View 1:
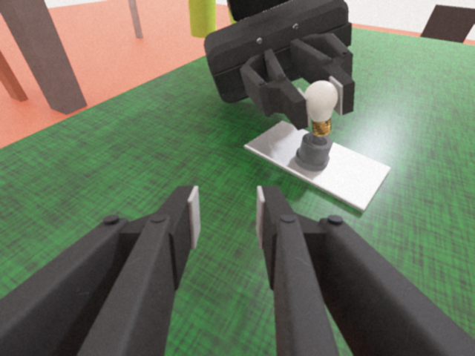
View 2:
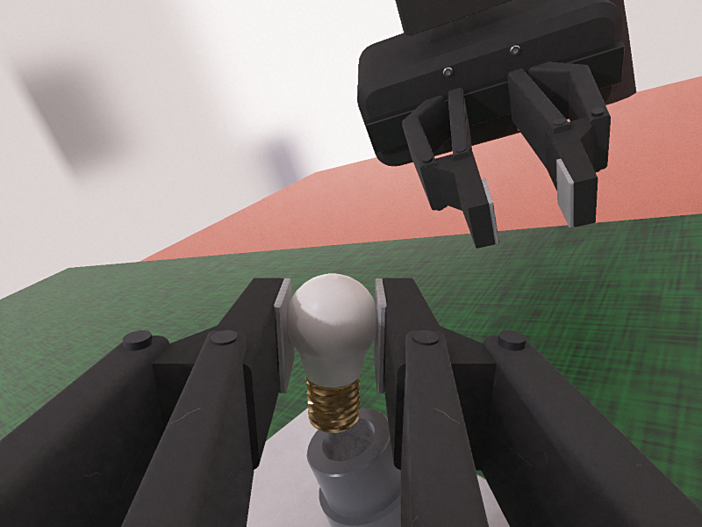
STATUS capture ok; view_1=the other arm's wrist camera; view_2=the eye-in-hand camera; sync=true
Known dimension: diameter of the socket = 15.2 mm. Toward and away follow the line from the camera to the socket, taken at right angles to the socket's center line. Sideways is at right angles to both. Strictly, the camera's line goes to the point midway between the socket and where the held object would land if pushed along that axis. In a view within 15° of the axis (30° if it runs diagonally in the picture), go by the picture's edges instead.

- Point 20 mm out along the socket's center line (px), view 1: x=324, y=117

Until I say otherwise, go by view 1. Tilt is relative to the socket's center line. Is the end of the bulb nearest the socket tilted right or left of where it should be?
right

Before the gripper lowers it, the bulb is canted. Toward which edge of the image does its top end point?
Left
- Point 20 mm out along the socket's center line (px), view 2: x=322, y=379
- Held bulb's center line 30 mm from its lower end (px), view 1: x=320, y=96
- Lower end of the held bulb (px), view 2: x=333, y=416

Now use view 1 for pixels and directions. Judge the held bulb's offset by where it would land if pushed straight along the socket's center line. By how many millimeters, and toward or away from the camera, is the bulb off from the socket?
0.6 mm away from the camera.

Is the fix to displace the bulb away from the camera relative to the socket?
No
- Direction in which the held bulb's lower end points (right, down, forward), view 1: [0.29, 0.65, 0.70]
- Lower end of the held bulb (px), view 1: x=321, y=131
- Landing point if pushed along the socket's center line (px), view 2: x=344, y=439
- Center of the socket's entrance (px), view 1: x=317, y=140
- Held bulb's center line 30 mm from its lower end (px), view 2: x=332, y=314

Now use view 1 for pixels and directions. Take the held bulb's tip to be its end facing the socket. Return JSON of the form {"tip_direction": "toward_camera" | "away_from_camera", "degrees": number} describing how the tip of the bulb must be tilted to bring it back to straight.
{"tip_direction": "toward_camera", "degrees": 11}

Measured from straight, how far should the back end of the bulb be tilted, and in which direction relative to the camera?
11°, away from the camera
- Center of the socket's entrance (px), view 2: x=348, y=438
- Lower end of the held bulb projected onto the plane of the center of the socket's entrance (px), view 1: x=319, y=139
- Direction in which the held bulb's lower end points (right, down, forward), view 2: [0.00, 0.94, 0.33]

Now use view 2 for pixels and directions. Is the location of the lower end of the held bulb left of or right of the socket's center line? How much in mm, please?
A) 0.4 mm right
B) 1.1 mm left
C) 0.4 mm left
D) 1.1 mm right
B

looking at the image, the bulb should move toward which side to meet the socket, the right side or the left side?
the right side
